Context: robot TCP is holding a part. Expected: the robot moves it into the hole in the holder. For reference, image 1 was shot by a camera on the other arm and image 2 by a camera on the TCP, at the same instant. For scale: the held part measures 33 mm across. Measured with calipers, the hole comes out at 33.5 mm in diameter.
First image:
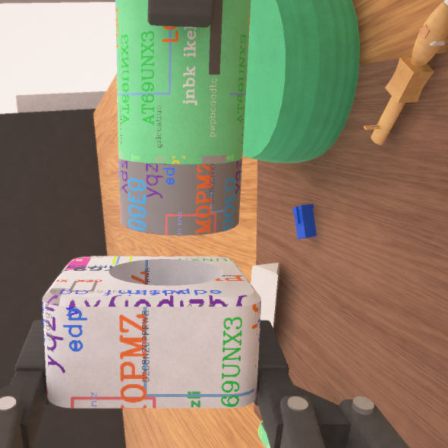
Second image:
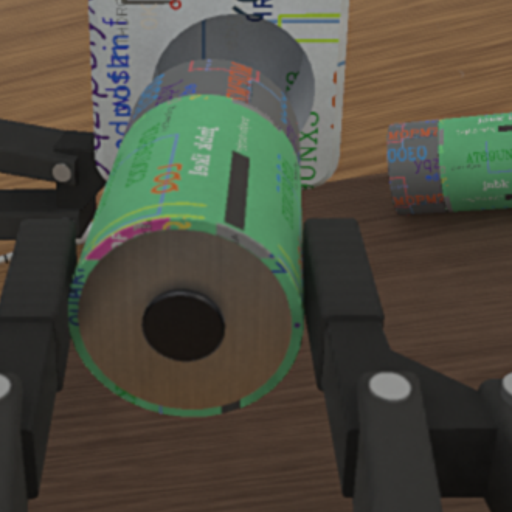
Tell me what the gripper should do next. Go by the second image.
Swing the part's tail end 5° right, pivoting on its tip. Move the part 5 mm right and 3 mm to the near side. Then push it straight in.
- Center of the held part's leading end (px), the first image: (179, 221)
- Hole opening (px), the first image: (165, 270)
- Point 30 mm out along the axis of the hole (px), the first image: (166, 167)
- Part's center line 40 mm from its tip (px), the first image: (181, 68)
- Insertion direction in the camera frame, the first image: [0.00, 0.97, 0.22]
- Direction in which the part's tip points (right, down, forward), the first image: [0.00, 0.95, 0.31]
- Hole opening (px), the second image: (233, 92)
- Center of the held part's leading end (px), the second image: (213, 138)
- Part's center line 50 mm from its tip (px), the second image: (190, 280)
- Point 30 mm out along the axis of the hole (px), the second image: (240, 156)
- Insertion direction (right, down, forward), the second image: [0.00, -0.41, 0.91]
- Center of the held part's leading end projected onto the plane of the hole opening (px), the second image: (211, 107)
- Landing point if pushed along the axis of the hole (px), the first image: (178, 274)
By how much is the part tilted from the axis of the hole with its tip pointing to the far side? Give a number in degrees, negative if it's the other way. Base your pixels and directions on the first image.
5
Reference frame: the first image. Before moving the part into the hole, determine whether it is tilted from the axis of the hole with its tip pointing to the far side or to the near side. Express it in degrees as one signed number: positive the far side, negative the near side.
5
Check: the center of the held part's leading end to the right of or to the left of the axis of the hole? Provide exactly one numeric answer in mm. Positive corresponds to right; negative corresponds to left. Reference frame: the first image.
4
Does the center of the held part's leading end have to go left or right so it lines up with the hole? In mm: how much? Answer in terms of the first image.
Left, 4 mm
